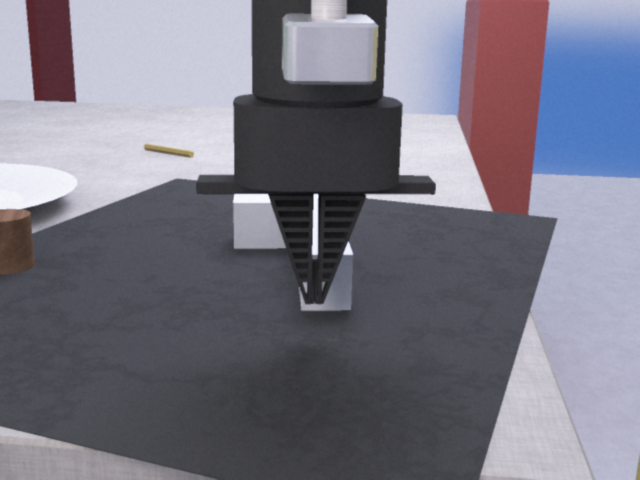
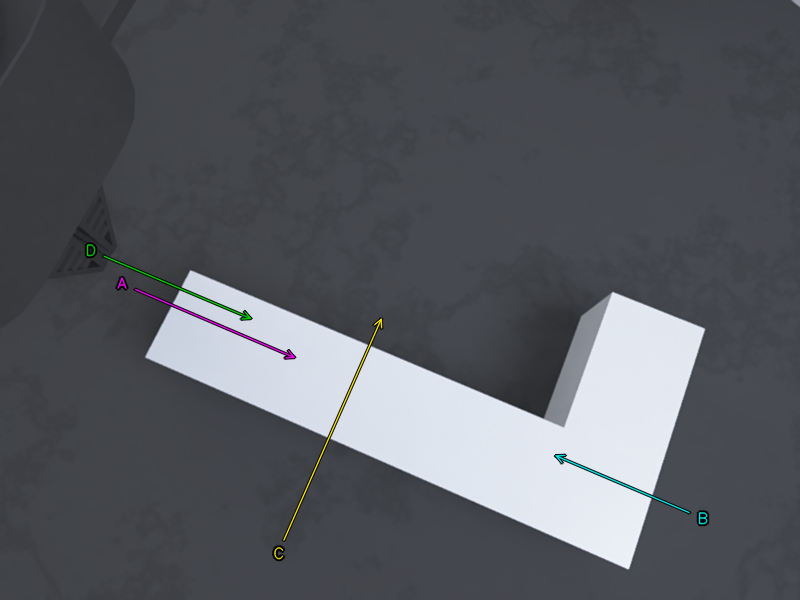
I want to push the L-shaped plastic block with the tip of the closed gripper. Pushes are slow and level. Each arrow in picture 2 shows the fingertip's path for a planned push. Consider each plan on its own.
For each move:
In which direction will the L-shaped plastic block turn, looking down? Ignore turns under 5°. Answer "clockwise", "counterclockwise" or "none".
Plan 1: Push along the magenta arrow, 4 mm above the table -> none
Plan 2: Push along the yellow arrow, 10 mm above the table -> clockwise
